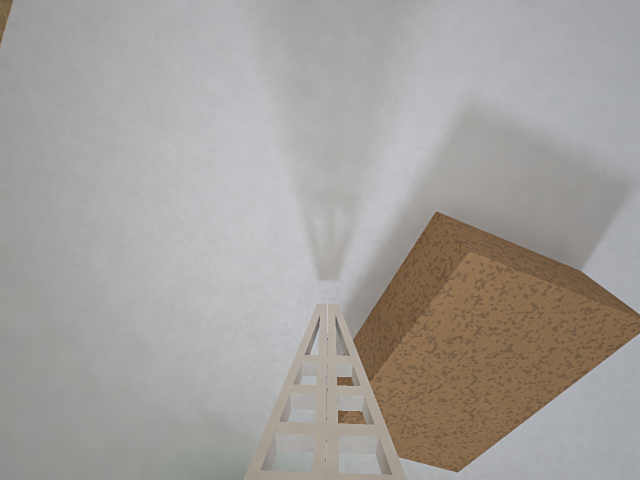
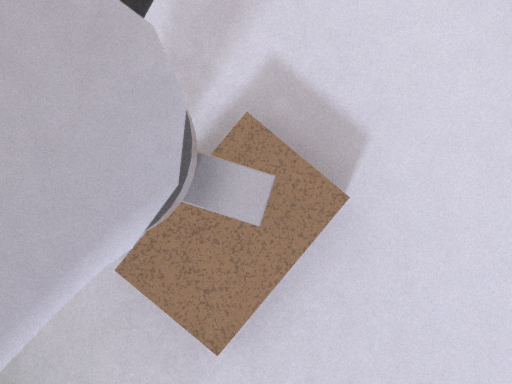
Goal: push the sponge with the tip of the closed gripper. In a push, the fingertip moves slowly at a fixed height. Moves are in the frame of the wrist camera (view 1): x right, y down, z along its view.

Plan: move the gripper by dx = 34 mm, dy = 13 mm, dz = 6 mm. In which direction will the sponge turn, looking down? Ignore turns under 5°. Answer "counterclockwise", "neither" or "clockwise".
neither

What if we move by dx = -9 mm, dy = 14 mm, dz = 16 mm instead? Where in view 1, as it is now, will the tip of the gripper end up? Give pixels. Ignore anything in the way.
(308, 329)
